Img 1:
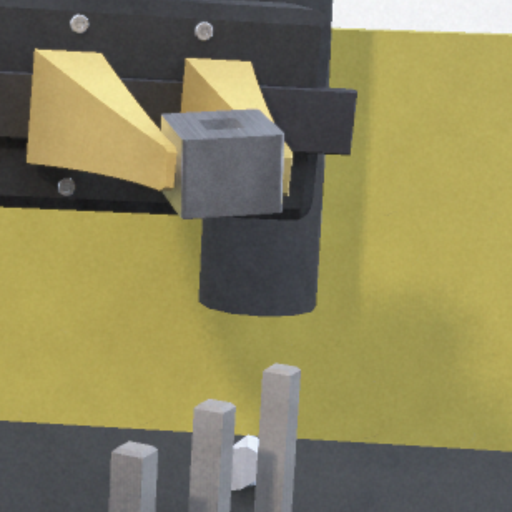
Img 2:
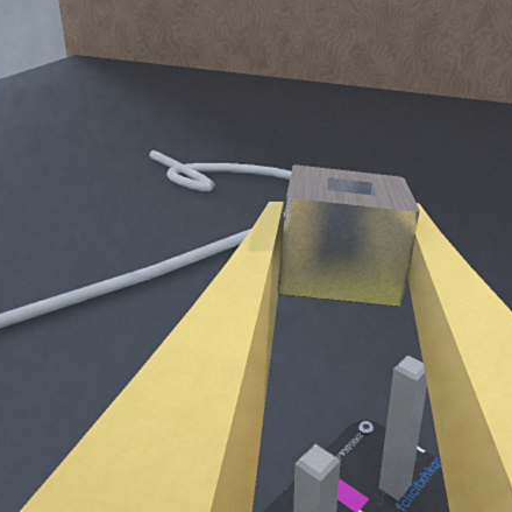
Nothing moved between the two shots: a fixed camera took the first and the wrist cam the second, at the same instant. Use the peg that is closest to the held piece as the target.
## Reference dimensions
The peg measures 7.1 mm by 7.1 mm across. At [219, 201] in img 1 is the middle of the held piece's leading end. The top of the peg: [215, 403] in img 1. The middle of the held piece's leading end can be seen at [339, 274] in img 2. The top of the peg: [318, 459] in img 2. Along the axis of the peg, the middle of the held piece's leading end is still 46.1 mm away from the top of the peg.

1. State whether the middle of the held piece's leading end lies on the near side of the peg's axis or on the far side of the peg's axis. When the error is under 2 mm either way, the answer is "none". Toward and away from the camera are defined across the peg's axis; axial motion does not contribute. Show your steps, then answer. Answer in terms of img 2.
Img 2: lower end at [339, 274], peg at [318, 459]
Img 1: lower end at [219, 201], peg at [215, 403]
Let g be the gap along the axis, d the offset away from img 2's camera, and s the offset to the right in img 2
s ≈ 2.0 mm
In img 2 it looks 32.1 mm out along the axis: 0.65 g + 0.76 d - 0.01 s = 32.1
In img 1 it looks 43.7 mm out along the axis: 0.96 g - 0.26 d - 0.06 s = 43.7
Solving: g = 46.4 mm, d = 2.6 mm
=> far side

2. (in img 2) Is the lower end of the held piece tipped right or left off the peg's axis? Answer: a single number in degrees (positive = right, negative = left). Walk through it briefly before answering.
Lower end at [339, 274]
10 mm back along its center line: [345, 225]
If it were straight, that would be at [342, 227]
The difference has a component of 3.6 px right
At about 5.51 px/mm, that's 3.6 / 5.51 = 0.7 mm
Its upper end leans asin(0.7 / 10) = 4° that way, so its lower end points left
=> -4

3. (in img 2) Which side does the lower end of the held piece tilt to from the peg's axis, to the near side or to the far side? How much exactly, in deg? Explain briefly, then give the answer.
If it were straight, the held piece would be seen about 57° from end-on
It's seen about 66° from end-on
Its upper end leans 66 - 57 = 9° to the far side, so its lower end points to the near side
=> 9° to the near side

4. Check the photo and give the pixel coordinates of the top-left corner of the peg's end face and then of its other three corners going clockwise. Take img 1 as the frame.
[199, 403], [209, 398], [230, 402], [221, 407]

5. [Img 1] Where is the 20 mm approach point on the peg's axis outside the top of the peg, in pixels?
[220, 316]

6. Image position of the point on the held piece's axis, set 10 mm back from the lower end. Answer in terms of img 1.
[220, 157]

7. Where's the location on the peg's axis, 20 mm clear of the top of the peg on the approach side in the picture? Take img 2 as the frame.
[321, 389]

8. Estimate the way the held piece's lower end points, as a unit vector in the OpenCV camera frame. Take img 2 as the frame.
[-0.12, 0.94, 0.32]

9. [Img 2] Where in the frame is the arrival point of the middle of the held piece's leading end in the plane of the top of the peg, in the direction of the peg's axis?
[327, 450]

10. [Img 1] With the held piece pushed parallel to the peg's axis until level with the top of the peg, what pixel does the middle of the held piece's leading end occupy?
[208, 406]
